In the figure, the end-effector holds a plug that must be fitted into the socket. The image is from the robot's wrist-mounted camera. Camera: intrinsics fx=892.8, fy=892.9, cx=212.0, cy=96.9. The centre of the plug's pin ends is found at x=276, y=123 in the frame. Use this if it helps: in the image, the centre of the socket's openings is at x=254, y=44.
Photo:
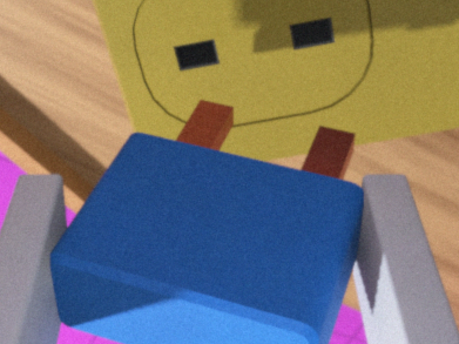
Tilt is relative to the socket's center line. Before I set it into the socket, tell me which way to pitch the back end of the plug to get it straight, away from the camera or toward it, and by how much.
Toward the camera by 2.3°
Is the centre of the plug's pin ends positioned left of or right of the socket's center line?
Right
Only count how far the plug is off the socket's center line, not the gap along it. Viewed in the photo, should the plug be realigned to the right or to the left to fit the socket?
Left
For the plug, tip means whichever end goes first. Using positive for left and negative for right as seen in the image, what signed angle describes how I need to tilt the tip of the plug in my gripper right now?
21.7°
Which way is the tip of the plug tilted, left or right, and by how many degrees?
Right, 21.7 degrees
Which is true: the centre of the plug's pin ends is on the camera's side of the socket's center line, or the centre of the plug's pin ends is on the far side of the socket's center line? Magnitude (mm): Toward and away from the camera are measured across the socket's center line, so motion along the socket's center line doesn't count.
7.2 mm to the far side
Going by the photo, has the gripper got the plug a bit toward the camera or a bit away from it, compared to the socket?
A bit away from the camera, 7.2 mm.
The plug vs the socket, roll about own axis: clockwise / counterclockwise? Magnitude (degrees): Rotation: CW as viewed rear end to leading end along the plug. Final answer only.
11.7 degrees clockwise
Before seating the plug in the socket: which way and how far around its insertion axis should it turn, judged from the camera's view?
counterclockwise 11.7°
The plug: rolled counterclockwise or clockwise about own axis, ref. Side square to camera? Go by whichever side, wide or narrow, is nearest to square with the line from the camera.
Counterclockwise
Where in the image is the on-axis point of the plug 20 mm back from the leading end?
x=239, y=198
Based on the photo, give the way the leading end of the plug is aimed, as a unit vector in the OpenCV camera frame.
[0.35, -0.58, 0.74]
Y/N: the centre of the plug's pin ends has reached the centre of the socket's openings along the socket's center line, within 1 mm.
No
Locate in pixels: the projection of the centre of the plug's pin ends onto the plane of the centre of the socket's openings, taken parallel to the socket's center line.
x=270, y=75
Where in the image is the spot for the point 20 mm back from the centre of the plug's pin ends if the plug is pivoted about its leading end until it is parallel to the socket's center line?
x=286, y=195
